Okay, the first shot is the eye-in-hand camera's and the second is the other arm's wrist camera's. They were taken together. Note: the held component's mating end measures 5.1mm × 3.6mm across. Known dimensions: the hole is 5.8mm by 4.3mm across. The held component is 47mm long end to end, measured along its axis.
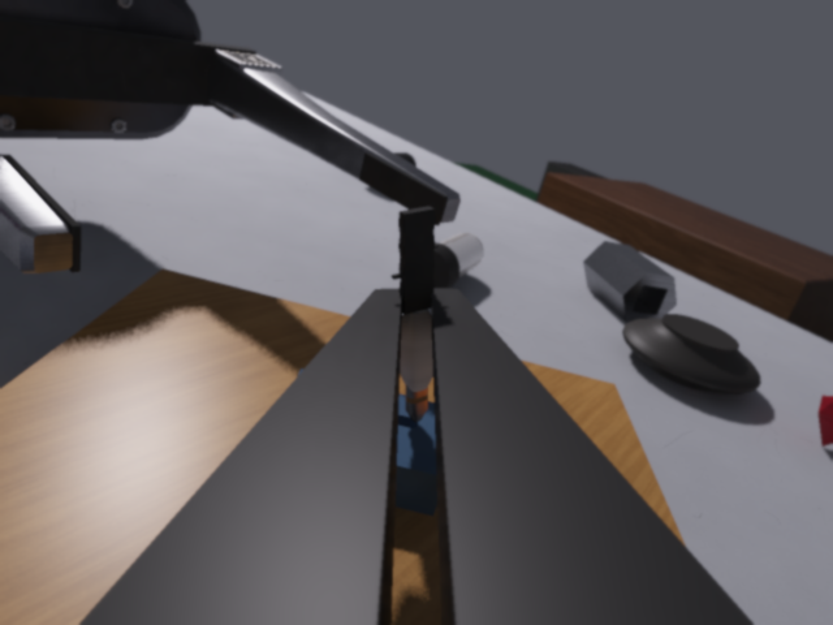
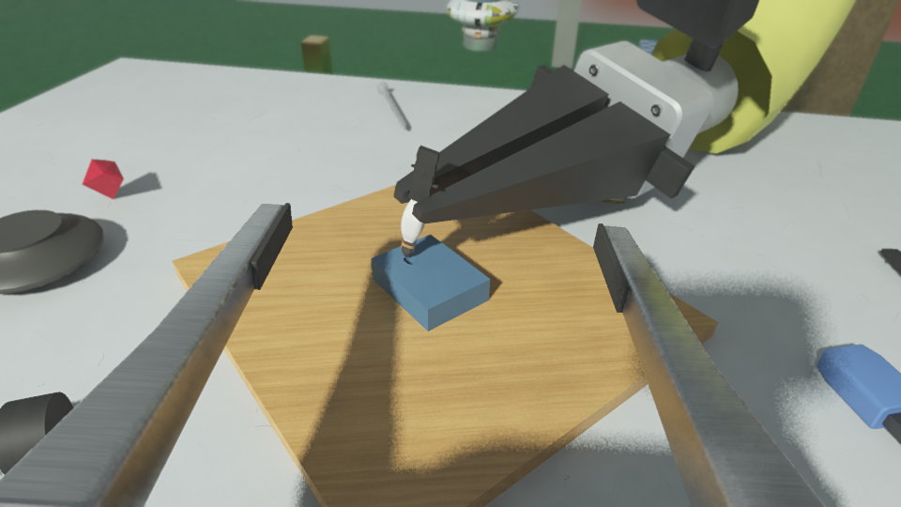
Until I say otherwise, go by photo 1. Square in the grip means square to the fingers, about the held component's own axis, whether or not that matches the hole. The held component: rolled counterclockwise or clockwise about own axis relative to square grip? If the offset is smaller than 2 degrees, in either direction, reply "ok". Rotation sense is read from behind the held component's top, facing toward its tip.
Counterclockwise

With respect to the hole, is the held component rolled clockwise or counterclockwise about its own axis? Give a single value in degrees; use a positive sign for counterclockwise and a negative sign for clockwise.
35

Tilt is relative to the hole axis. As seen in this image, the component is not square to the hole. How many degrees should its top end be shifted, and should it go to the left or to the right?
13 degrees, to the right

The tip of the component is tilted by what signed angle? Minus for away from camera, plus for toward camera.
-4°

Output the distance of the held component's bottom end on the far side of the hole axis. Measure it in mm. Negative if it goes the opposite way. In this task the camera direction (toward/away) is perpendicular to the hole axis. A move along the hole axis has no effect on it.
0

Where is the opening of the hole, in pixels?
[405, 421]

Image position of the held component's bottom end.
[416, 419]

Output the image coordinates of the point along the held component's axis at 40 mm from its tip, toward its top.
[416, 246]

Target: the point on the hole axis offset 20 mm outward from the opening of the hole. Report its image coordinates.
[428, 341]

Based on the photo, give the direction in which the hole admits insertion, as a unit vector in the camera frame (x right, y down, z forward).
[-0.24, 0.89, 0.39]

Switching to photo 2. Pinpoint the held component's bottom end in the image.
[406, 255]

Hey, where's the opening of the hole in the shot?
[410, 260]

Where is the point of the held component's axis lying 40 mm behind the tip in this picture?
[425, 168]

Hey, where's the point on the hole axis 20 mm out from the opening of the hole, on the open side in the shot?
[409, 213]

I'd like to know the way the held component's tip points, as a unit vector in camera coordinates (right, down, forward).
[-0.20, 0.70, 0.69]

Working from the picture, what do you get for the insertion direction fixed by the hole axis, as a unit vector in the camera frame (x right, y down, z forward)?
[-0.02, 0.81, 0.58]

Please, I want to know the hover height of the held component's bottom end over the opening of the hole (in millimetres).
1 mm

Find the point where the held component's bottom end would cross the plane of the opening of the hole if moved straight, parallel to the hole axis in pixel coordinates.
[406, 257]

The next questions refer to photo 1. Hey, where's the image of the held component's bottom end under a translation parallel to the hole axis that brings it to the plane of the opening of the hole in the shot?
[415, 423]

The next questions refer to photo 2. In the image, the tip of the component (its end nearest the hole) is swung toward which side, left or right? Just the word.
left

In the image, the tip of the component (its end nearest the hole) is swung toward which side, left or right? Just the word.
left
